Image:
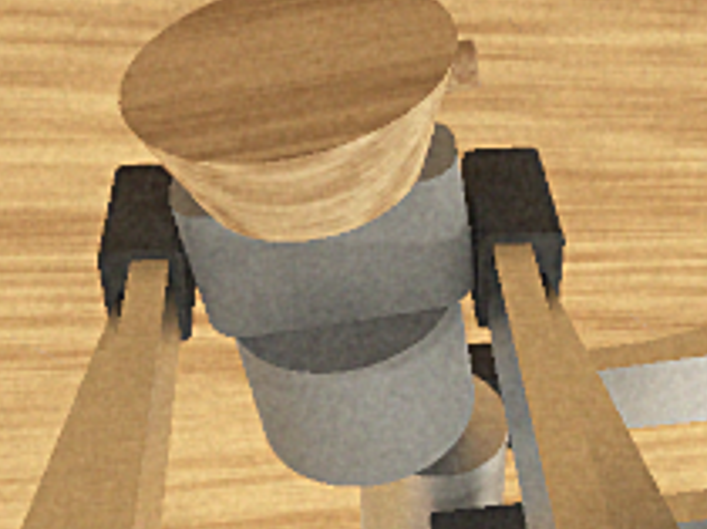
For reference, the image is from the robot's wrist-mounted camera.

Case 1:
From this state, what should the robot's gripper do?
Swing the gripped part's rear end 8° right, pivoting on its leading end. Move the gripped part 9.2 mm right and 0.9 mm towards the camera. Then guide it straight on.
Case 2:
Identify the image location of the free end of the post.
(432, 418)
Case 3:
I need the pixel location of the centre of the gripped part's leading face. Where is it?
(367, 401)
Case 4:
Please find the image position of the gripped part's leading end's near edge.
(365, 488)
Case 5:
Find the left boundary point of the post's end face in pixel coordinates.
(357, 417)
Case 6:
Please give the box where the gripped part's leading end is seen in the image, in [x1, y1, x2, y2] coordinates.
[263, 325, 474, 488]
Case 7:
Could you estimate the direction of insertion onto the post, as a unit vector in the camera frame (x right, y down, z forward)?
[0.05, 0.82, 0.56]
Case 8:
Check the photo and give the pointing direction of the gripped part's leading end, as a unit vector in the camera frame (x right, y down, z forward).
[0.19, 0.80, 0.57]
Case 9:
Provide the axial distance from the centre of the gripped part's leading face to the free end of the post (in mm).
2.3 mm
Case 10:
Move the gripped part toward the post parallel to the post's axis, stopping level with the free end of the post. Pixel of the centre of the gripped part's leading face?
(367, 412)
